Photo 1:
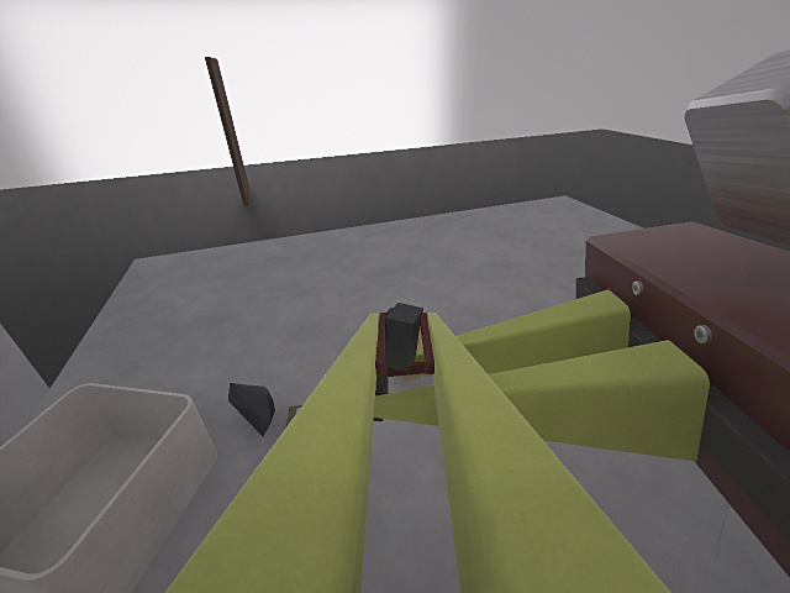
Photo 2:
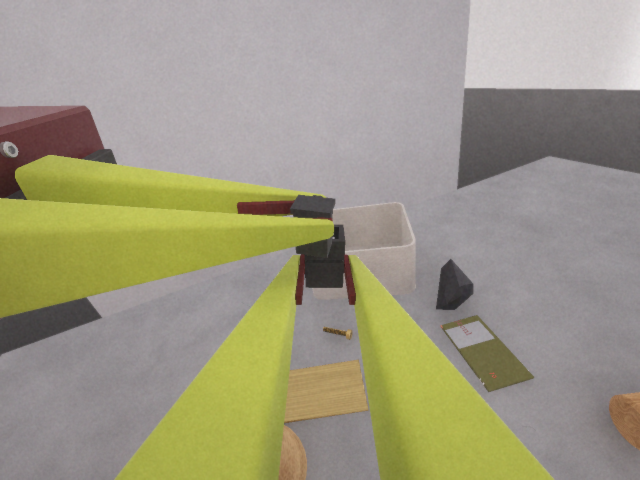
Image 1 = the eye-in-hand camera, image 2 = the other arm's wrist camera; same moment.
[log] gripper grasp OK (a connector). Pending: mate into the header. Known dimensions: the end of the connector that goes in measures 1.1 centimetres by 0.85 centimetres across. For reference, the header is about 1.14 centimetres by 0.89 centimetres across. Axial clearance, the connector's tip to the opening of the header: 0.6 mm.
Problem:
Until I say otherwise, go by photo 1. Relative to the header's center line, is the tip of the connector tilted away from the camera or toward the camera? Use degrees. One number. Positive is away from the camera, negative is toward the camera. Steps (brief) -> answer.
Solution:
If it were straight, the connector would be seen about 57° from end-on
It's seen about 56° from end-on
Its back end leans 57 - 56 = 1° toward the camera, so its tip points away from the camera
=> 1
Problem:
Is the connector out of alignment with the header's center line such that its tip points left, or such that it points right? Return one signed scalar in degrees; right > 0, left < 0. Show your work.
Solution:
Tip at (399, 361)
10 mm back along its center line: (402, 335)
If it were straight, that would be at (399, 335)
The difference has a component of 2.8 px right
At about 3.02 px/mm, that's 2.8 / 3.02 = 0.9 mm
Its back end leans asin(0.9 / 10) = 5° that way, so its tip points left
=> -5
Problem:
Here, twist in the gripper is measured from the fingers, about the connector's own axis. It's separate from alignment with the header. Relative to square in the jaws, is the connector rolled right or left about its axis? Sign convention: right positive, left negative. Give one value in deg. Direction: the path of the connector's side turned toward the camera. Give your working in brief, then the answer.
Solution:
Across its tip, its midline runs from (388, 358) to (411, 364)
Square in the fingers, that would run from (387, 360) to (412, 362)
So it's rolled about 18° left
=> -18
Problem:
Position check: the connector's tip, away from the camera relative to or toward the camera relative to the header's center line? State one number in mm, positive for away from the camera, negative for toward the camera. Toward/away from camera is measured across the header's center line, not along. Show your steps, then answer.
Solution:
Photo 1: tip at (399, 361), header at (366, 355)
Photo 2: tip at (314, 248), header at (324, 232)
Let g be the gap along the axis, d the offset away from photo 1's camera, and s the offset to the right in photo 1
s ≈ 11.5 mm
In photo 1 it looks -2.6 mm out along the axis: 0.85 g + 0.53 d - 0.03 s = -2.6
In photo 2 it looks -3.6 mm across the axis (right is positive): 0.99 d + 0.15 s = -3.6
Solving: g = 0.7 mm, d = -5.4 mm
=> -5.4
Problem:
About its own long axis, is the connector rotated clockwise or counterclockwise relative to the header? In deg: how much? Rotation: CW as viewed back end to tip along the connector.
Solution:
Clockwise, 13 degrees
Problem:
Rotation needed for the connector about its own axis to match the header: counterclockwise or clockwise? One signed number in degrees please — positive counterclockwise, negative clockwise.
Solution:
13
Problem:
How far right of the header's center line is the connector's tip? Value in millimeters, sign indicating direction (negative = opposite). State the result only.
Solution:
11.5
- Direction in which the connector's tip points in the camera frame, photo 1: [-0.08, 0.91, 0.40]
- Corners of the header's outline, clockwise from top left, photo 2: (310, 227), (338, 227), (339, 238), (309, 238)
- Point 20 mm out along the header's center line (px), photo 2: (324, 184)
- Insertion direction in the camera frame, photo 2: [0.00, 0.85, 0.53]
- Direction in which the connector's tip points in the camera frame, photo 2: [0.01, 0.79, 0.61]
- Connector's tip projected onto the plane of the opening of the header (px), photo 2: (314, 250)
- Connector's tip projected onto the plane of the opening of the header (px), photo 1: (399, 362)
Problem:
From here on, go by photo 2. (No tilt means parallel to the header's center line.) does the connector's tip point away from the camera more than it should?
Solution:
yes
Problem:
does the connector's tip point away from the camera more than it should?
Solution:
yes
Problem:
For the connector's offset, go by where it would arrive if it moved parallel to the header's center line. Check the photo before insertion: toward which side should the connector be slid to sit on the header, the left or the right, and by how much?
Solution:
The right, 3.8 mm
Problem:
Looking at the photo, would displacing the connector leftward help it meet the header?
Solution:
No
